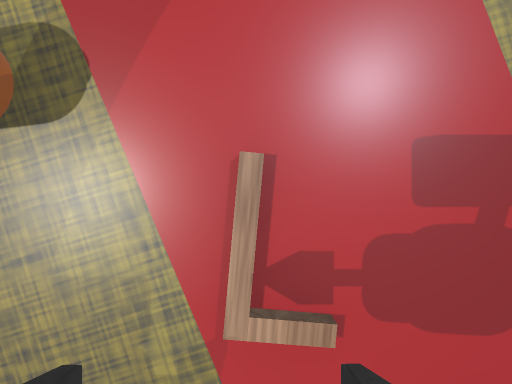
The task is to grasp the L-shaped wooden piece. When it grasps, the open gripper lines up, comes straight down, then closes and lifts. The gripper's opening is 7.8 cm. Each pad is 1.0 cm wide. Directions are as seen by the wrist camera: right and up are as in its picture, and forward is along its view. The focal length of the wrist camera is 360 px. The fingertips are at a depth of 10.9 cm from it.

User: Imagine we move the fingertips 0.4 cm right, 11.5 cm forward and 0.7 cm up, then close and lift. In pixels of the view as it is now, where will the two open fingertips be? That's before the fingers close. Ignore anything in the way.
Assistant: (178, 273) and (304, 273)

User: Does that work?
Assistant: Yes.

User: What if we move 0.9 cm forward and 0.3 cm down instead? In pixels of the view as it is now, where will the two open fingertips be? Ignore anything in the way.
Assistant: (95, 375) and (334, 373)

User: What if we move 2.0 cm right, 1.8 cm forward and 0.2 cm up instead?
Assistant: (163, 347) and (383, 347)

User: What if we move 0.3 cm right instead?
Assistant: (93, 381) and (351, 380)

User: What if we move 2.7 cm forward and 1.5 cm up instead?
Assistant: (117, 302) and (323, 302)

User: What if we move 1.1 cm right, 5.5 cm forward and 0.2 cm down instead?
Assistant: (164, 321) and (335, 321)
